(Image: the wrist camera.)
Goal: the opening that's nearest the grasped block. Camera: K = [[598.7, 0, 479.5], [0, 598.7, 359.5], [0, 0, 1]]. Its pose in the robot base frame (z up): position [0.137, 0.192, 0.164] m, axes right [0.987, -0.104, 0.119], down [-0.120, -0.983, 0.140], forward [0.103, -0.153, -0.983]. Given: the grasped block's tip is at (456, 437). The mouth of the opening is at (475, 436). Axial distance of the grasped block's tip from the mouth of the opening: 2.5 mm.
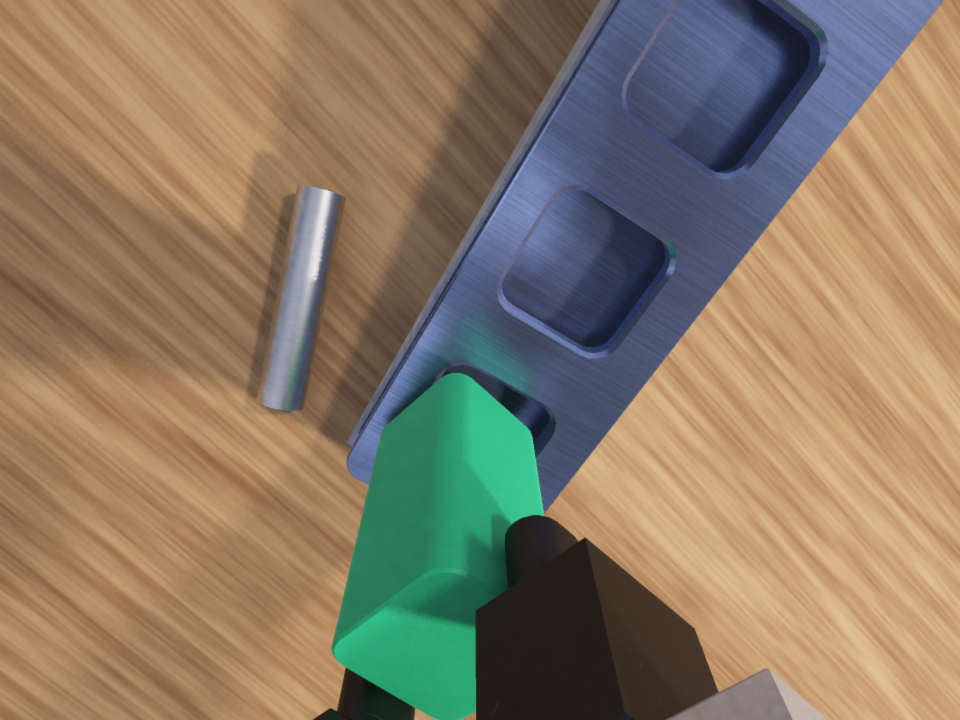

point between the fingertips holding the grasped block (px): (459, 599)
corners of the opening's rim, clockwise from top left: (454, 358), (560, 418), (495, 506), (393, 453)
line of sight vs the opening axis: 29°
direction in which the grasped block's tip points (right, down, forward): [-0.01, -0.47, 0.88]
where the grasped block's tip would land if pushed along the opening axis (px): (456, 433)
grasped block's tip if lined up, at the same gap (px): (475, 440)
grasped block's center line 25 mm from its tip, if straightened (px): (450, 491)

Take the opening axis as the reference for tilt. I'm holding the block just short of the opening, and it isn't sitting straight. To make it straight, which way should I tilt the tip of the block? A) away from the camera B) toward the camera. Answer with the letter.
A

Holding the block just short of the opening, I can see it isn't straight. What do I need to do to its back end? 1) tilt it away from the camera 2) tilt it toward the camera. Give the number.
2

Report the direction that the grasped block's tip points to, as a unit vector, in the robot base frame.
[0.14, 0.33, -0.93]

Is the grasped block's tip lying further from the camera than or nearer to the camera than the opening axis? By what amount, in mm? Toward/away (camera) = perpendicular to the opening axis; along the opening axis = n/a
0 mm

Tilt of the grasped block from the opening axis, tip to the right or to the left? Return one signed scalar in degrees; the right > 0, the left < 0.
-2

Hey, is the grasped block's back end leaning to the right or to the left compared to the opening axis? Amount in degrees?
right, 2°

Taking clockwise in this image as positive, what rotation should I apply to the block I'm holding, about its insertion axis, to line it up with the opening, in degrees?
-15°

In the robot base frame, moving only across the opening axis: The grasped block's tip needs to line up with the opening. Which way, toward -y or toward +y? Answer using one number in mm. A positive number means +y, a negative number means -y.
-1

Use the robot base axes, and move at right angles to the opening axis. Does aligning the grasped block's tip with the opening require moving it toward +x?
yes

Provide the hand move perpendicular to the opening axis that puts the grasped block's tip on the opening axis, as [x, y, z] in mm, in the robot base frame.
[5.0, -1.4, 0.5]
